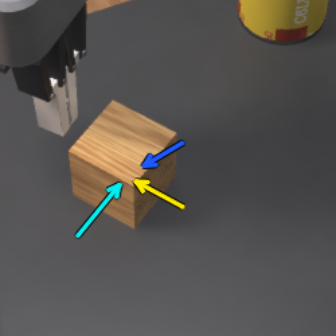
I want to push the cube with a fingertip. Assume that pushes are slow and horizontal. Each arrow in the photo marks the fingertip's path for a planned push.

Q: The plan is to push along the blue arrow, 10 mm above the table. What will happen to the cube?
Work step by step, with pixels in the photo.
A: The push goes from (182, 142) to (144, 165).
In the photo, it goes mostly left.
The center of mass is at (123, 164). Projected to the push's height, it's at (124, 178).
The push's line passes through the center of mass.
Pushing left, through the center of mass, slides it with almost no turn.
Answer: It slides along with almost no turn.
